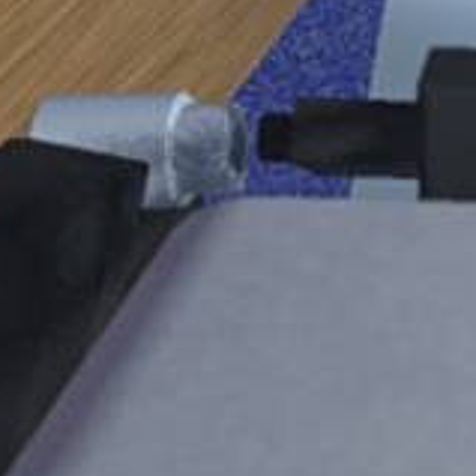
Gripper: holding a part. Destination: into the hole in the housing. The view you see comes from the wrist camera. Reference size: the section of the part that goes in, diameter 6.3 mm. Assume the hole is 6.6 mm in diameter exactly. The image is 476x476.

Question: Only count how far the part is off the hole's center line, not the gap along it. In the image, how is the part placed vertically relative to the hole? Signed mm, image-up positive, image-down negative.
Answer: +1.3 mm
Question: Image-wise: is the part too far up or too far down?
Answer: Too far up
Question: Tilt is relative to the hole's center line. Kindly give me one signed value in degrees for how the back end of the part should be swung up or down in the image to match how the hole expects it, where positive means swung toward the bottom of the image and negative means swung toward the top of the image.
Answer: -3.0°
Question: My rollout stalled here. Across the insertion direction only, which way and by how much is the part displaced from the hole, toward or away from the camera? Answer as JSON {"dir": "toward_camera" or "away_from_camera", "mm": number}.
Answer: {"dir": "toward_camera", "mm": 2.9}
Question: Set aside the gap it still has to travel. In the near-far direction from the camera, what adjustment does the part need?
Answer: Move it farther from the camera.
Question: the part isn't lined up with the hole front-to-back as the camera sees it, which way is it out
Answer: forward, toward the camera
